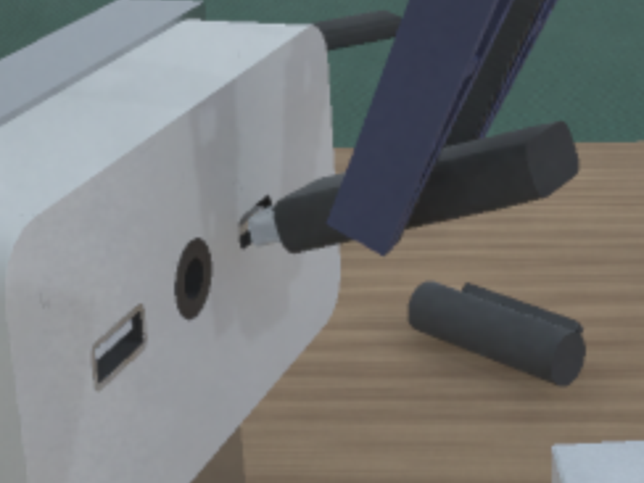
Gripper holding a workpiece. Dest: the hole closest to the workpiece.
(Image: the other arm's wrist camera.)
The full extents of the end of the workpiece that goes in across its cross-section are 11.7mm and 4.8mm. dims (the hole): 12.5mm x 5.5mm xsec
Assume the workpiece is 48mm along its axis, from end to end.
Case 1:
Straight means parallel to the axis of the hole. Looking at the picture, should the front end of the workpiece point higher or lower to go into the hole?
higher

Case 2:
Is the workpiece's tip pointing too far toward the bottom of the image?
Yes

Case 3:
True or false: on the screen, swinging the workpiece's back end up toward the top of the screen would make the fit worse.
True

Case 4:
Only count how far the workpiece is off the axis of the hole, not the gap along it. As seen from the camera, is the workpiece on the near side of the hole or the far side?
near

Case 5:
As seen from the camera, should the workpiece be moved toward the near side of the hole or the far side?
far

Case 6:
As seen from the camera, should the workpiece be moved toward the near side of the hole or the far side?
far

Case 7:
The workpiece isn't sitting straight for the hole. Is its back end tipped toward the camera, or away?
Toward

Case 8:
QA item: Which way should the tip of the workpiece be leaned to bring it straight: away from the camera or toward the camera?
The tip should be leaned 12° toward the camera.

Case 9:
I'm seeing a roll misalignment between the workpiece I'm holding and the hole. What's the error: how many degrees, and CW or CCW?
6° CW

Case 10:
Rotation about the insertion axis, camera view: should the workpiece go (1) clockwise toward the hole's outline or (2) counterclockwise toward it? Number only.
2

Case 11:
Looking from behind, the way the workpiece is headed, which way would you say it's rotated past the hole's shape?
Clockwise.
